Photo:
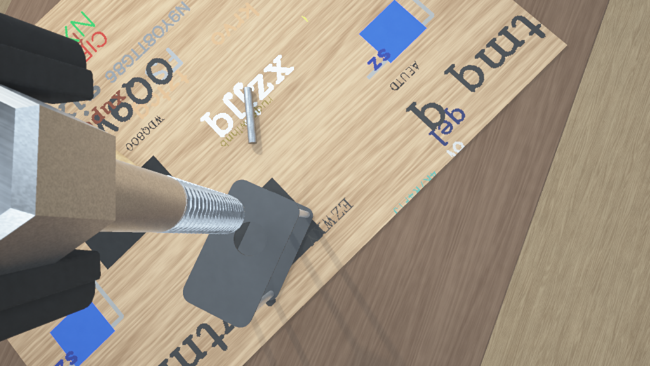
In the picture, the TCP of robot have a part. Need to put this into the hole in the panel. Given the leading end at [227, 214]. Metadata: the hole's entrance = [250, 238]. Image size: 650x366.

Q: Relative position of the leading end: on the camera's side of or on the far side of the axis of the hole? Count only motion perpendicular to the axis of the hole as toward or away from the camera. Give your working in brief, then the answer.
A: Leading end at [227, 214], hole at [250, 238]
Gap along the axis ≈ 29.1 mm
Pushed straight in, it lands at [244, 216]
Its miss has a component of 5.5 px away from the camera
Scale that way ≈ 1.63 px/mm
Offset = 5.5 / 1.63 = 3.4 mm
Final answer: far side

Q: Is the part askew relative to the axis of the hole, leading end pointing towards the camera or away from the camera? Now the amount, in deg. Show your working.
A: If it were straight, the part would be seen about 21° from end-on
It's seen about 21° from end-on
Its tail end leans 21 - 21 = 0°
Final answer: 0°

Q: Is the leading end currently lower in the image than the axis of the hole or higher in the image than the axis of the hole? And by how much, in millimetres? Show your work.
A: Leading end at [227, 214], hole at [250, 238]
Gap along the axis ≈ 29.1 mm
Pushed straight in, it lands at [244, 216]
Its miss has a component of 22.7 px up in the image
Scale that way ≈ 1.68 px/mm
Offset = 22.7 / 1.68 = 13.5 mm
Final answer: 13.5 mm higher

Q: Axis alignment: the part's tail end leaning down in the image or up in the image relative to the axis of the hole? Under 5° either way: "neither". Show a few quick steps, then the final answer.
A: Leading end at [227, 214]
50 mm back along its center line: [176, 206]
If it were straight, that would be at [178, 210]
The difference has a component of 4.0 px up in the image
At about 2.71 px/mm, that's 4.0 / 2.71 = 1.5 mm
Its tail end leans asin(1.5 / 50) = 2° that way, so its leading end points down in the image
Final answer: neither
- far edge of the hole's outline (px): [233, 239]
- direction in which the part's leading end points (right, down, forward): [0.09, 0.14, 0.99]
